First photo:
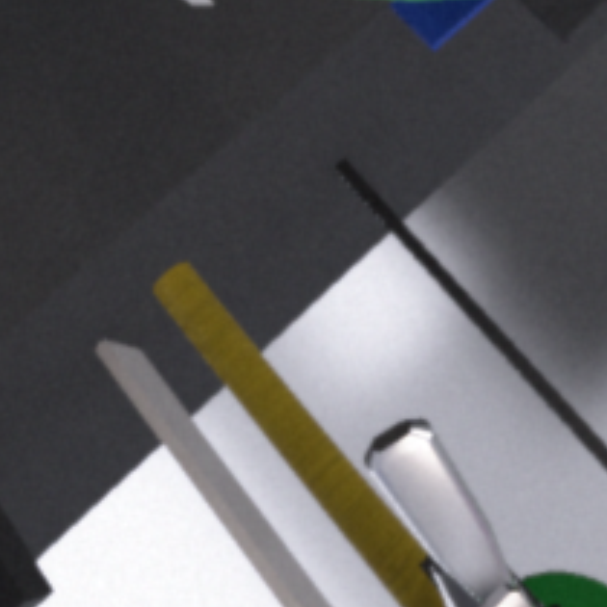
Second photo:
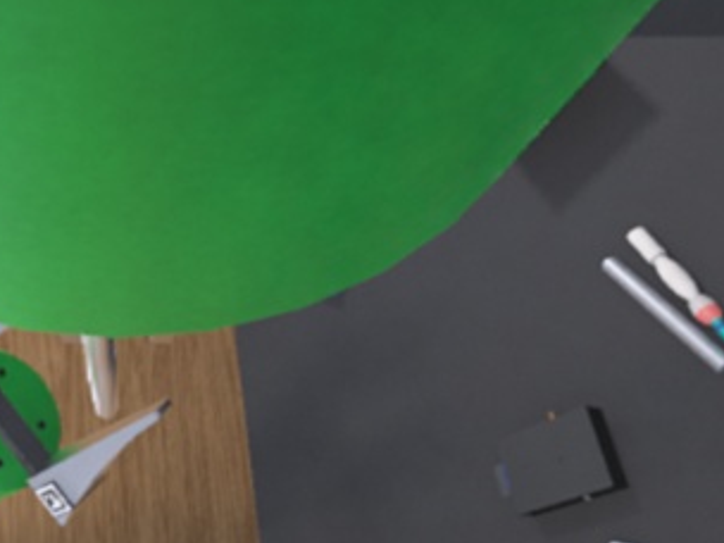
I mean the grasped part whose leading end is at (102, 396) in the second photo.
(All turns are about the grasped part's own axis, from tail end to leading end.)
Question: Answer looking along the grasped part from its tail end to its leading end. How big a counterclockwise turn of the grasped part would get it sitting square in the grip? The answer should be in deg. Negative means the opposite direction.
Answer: -15
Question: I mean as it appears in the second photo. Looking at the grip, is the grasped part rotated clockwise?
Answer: no
